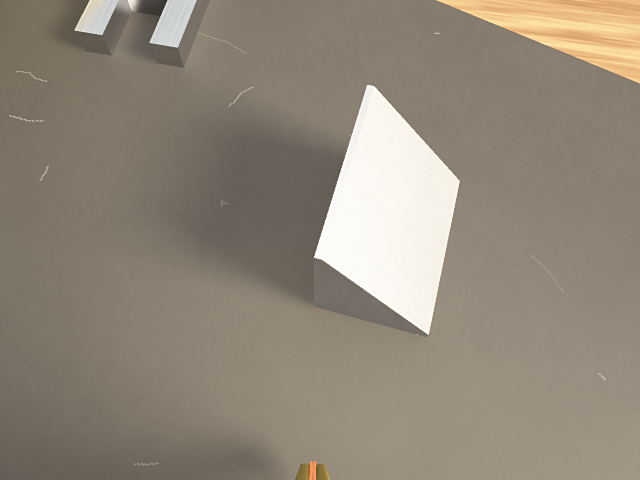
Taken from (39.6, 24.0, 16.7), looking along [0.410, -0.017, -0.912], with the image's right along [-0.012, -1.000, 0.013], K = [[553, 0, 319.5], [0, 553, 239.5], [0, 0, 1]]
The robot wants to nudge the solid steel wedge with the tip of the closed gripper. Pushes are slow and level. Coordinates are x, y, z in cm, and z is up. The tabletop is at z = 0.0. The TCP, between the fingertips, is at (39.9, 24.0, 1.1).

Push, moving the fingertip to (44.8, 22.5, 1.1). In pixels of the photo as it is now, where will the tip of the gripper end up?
(359, 298)

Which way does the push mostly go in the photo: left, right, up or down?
up

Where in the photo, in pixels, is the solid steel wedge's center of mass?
(378, 219)

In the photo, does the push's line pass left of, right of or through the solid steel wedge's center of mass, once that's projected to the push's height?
Through it

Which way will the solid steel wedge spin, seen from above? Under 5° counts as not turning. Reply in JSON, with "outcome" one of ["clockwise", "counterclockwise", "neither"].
{"outcome": "neither"}
